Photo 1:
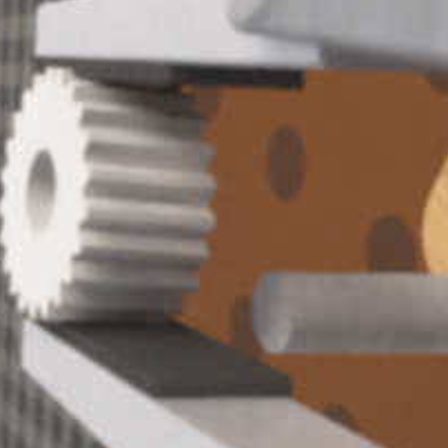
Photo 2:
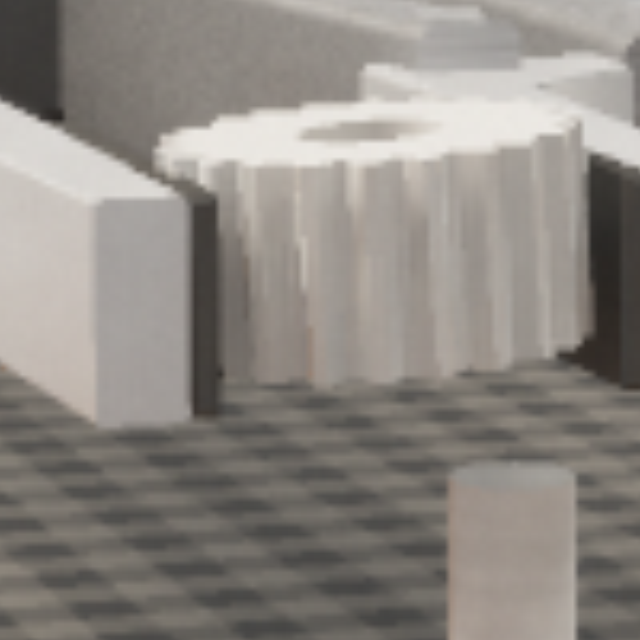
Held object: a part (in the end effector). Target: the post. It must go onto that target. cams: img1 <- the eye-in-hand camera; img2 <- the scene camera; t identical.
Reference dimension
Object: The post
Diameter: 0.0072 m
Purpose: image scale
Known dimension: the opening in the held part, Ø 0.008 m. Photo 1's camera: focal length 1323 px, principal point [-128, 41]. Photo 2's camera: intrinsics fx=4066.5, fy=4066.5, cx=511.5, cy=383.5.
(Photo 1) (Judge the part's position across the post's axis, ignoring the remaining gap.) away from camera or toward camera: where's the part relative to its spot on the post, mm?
away from camera, 3.6 mm
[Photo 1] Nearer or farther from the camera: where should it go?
nearer
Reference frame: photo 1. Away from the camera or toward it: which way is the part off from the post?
away
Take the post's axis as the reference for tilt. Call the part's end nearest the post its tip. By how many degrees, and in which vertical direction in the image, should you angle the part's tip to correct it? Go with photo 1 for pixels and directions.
4° up
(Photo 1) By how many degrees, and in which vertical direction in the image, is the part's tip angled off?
4° down
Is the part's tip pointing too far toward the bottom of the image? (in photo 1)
Yes
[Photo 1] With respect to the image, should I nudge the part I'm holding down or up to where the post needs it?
down
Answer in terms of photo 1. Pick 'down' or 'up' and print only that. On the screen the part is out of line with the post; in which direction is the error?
up
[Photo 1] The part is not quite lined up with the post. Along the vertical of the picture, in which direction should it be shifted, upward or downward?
Downward
